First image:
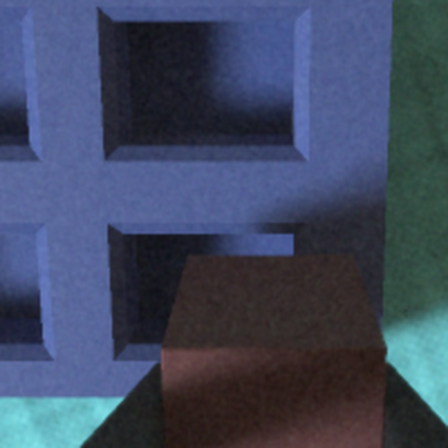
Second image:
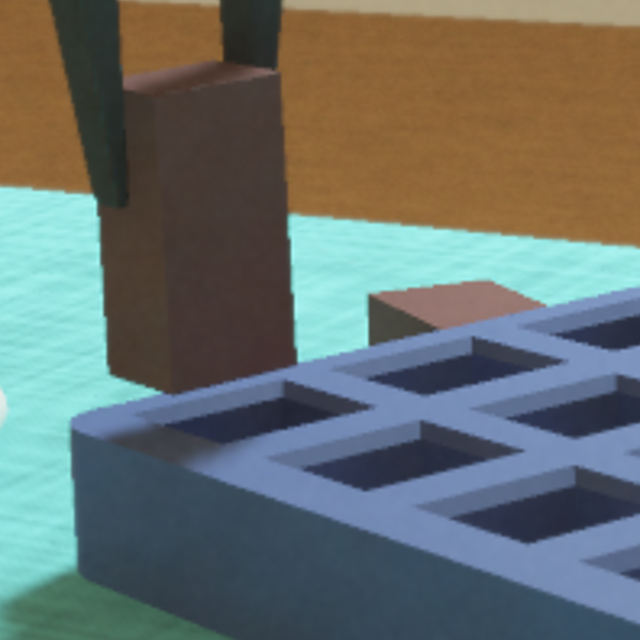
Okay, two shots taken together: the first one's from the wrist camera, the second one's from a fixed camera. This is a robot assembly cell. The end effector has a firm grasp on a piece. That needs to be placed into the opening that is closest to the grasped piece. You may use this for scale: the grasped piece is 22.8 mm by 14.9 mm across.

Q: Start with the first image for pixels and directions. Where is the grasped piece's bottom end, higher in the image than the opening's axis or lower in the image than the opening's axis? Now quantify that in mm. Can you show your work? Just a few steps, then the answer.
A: Tip at (270, 306), opening at (208, 293)
Gap along the axis ≈ 7.7 mm
Pushed straight in, it lands at (270, 292)
Its miss has a component of 1.1 px toward the top of the picture
Scale that way ≈ 6.54 px/mm
Offset = 1.1 / 6.54 = 0.2 mm
Answer: higher, 0.2 mm
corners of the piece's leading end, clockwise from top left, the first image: (188, 254), (352, 254), (350, 356), (190, 356)
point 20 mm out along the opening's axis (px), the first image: (200, 332)
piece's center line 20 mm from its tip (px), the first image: (272, 348)
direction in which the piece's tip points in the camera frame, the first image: [-0.01, -0.31, 0.95]
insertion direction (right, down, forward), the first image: [0.00, -0.31, 0.95]
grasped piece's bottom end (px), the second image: (202, 371)
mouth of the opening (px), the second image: (253, 410)
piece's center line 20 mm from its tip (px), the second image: (194, 237)
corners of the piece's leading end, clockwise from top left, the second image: (108, 376), (231, 347), (297, 366), (172, 396)
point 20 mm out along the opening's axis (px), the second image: (246, 277)
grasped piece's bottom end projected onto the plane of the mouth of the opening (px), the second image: (205, 422)
